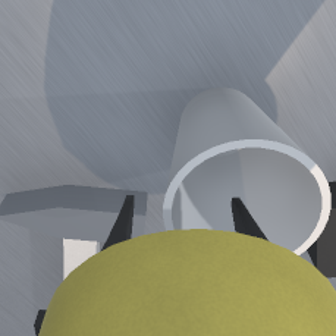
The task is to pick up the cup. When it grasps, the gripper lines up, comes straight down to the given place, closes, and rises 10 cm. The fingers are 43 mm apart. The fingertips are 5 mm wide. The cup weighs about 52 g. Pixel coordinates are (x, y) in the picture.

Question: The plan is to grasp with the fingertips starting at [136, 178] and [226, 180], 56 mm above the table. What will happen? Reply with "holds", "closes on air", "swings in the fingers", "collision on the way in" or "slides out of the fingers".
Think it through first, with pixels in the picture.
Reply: Way in: clear.
The fingers overlap it by 28 mm from their tips.
Width at the pads: 5 mm
Once gripped, the pads press on it about 10° from head-on.
Weight: about 52 g
Center of mass: [229, 157], 30 mm horizontally from the middle of where it's gripped
The pads can hold that.
Answer: holds
